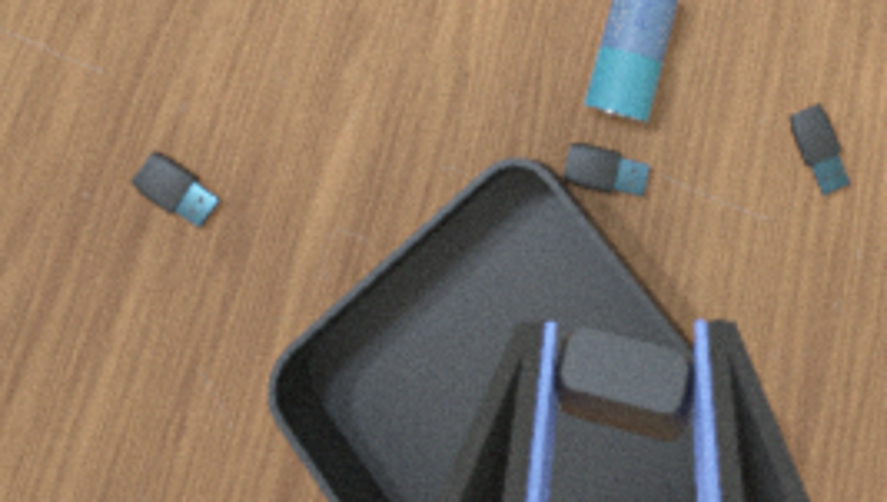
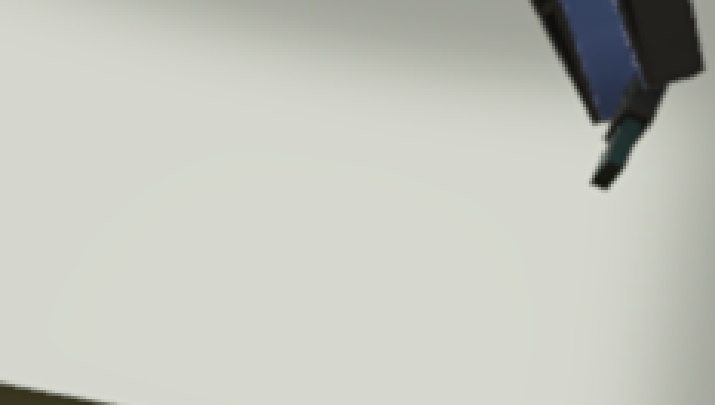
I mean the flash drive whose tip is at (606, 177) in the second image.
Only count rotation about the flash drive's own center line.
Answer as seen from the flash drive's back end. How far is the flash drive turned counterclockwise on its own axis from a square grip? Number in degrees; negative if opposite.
-14
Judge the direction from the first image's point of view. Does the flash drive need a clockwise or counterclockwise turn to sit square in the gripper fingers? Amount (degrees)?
Counterclockwise, 14 degrees
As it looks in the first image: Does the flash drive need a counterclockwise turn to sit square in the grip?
Yes
